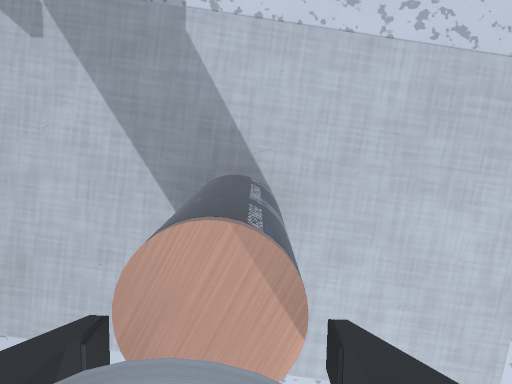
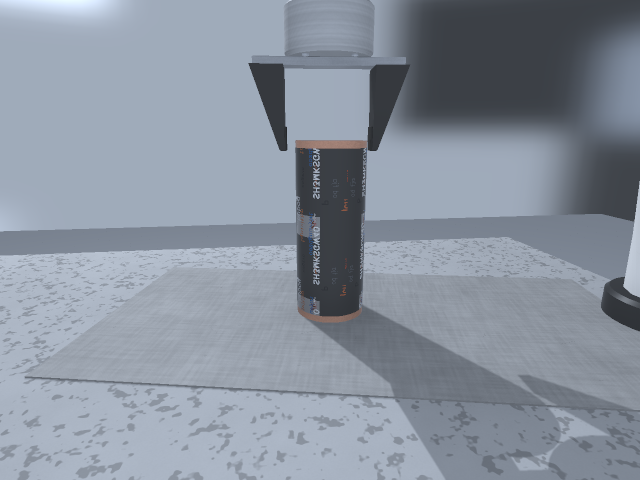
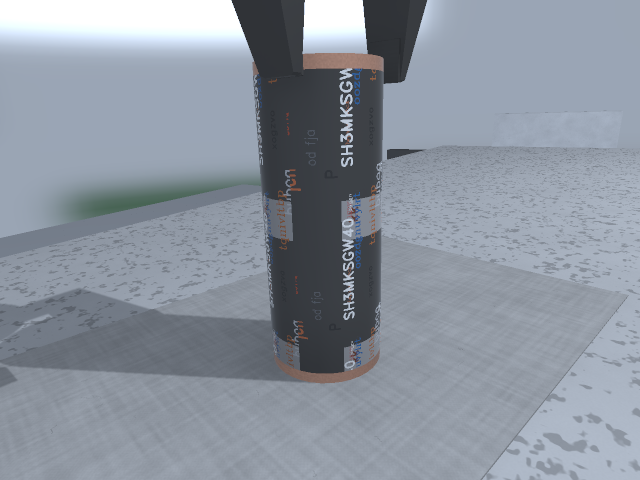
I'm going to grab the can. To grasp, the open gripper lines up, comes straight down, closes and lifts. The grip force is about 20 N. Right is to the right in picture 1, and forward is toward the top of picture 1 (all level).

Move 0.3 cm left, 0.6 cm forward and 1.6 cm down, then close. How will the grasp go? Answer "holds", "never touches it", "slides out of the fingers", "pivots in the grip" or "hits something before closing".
holds
